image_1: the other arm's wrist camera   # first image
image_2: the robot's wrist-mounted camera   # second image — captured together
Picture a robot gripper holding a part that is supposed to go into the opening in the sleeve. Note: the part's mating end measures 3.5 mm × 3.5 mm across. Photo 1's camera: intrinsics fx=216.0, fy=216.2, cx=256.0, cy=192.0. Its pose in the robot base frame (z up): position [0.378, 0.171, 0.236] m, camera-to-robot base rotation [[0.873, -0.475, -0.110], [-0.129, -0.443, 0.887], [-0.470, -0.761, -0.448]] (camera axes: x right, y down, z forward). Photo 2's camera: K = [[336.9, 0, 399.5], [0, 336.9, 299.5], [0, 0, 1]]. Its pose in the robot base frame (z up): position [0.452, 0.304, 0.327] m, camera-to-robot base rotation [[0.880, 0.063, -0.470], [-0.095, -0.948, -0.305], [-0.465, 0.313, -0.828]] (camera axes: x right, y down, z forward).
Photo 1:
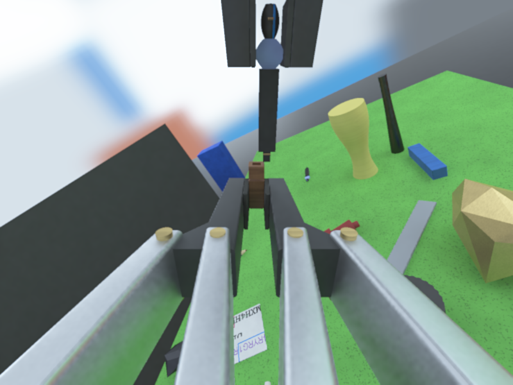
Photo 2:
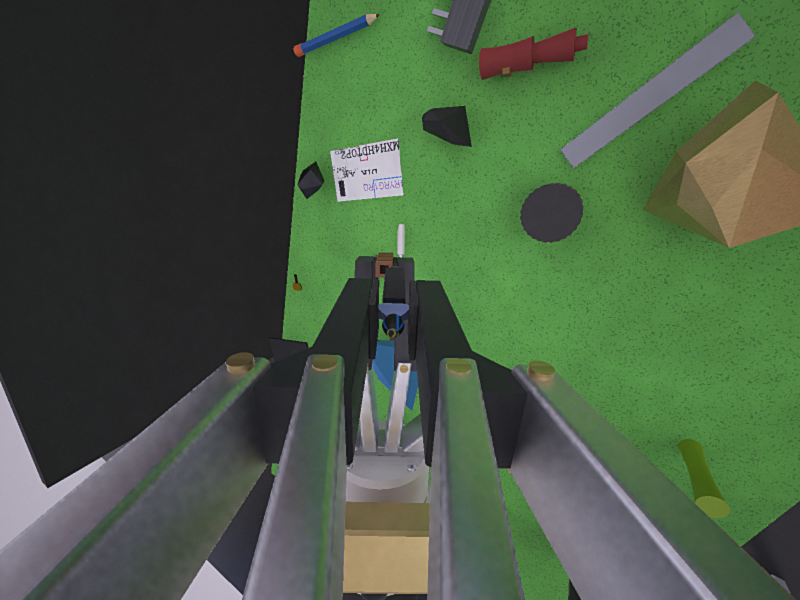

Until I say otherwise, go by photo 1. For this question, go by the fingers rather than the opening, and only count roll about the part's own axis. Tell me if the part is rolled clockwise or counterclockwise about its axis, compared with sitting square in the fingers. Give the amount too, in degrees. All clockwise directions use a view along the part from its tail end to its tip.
Unclear from this view: probably between 8° clockwise and 23° counterclockwise. A closer look or another angle would help.
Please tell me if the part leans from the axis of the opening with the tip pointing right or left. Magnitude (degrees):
0°
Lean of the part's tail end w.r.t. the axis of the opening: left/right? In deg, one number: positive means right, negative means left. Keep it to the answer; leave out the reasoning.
0
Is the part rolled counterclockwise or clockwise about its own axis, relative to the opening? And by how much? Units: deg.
Can't tell exactly from this view: somewhere between 5° clockwise and 26° counterclockwise. A closer look or another angle would help.
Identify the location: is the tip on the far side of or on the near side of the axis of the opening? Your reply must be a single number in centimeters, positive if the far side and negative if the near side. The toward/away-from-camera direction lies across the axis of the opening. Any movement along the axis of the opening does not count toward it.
0.1
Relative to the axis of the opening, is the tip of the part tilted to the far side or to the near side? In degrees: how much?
far side, 6°
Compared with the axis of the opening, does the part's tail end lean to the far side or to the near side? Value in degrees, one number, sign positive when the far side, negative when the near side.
-6
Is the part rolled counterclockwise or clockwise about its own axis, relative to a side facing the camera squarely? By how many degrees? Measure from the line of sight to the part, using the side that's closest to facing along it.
Can't tell exactly from this view: somewhere between 10° clockwise and 55° counterclockwise. A closer look or another angle would help.
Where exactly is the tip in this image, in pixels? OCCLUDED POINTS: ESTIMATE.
[266, 160]
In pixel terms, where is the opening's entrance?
[256, 163]
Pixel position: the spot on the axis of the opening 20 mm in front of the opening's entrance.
[256, 121]
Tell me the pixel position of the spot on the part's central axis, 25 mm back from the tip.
[267, 106]
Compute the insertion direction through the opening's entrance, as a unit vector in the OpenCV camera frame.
[0.00, 0.89, 0.45]
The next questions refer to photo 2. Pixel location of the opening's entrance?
[384, 269]
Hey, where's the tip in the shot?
[394, 269]
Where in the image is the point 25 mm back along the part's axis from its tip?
[394, 290]
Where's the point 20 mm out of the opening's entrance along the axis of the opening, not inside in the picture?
[382, 280]
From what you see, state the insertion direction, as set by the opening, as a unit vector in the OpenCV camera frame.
[-0.01, -0.31, 0.95]
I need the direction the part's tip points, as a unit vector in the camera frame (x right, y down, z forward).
[0.00, -0.40, 0.92]
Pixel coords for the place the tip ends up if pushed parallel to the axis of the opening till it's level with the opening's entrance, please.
[394, 269]
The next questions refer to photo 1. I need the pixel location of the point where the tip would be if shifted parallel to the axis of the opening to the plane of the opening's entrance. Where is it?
[266, 163]
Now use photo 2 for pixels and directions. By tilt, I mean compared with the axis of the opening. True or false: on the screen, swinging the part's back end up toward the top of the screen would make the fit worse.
False
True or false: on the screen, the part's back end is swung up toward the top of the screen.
False
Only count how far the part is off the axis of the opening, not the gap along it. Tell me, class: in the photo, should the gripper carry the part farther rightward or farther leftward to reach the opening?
It should carry it farther leftward.
